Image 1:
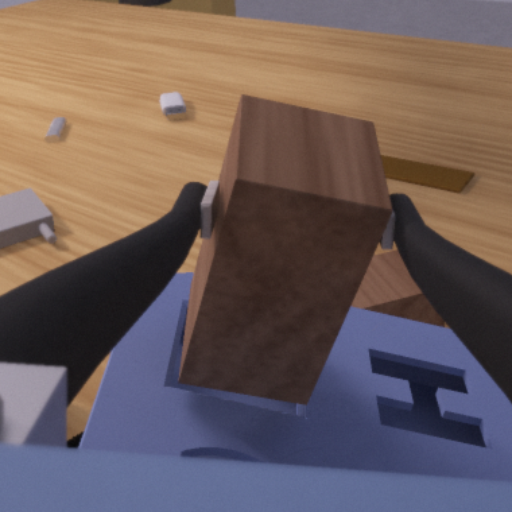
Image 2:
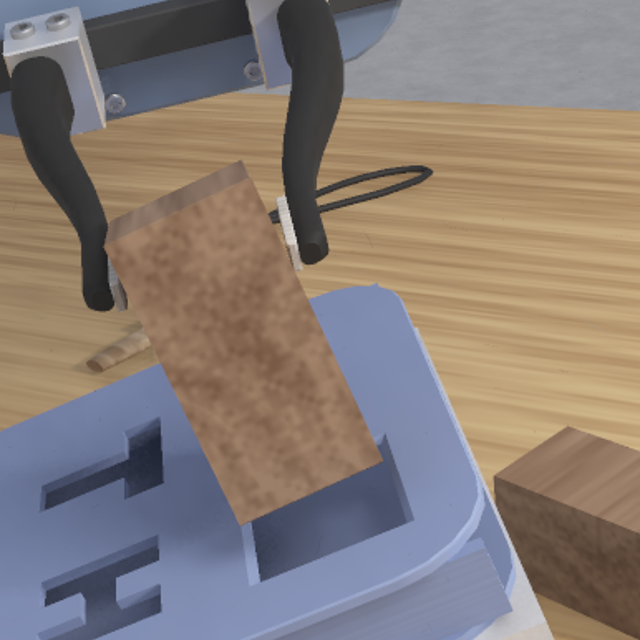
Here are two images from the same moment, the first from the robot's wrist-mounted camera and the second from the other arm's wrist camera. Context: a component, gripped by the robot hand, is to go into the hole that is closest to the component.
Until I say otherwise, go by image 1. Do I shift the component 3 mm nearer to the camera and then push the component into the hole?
No. That move goes the wrong way. Tilt the component's tail end 2 degrees to the left and 11 degrees further from the camera, pivoting on its tip. Roll it 4 degrees clockwise, as seen from its tail end. Move the component 3 mm further from the camera. Then guide it straight in.
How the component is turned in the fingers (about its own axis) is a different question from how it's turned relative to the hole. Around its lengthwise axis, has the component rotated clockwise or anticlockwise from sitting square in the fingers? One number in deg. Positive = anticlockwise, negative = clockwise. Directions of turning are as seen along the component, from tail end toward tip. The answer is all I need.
2
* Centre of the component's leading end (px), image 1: (244, 341)
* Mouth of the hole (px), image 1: (239, 353)
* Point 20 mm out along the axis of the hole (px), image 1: (259, 279)
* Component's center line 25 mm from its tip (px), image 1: (272, 259)
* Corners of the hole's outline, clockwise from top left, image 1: (187, 304), (297, 328), (299, 411), (171, 383)
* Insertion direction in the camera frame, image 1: [-0.22, 0.91, 0.35]
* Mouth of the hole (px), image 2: (320, 506)
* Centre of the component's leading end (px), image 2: (304, 469)
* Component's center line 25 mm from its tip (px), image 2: (245, 345)
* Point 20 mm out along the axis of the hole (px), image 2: (275, 415)
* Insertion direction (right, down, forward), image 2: [0.42, 0.84, 0.36]
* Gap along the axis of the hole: 6 mm
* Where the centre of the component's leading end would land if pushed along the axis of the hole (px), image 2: (317, 496)
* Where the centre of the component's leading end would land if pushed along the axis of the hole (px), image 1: (238, 363)
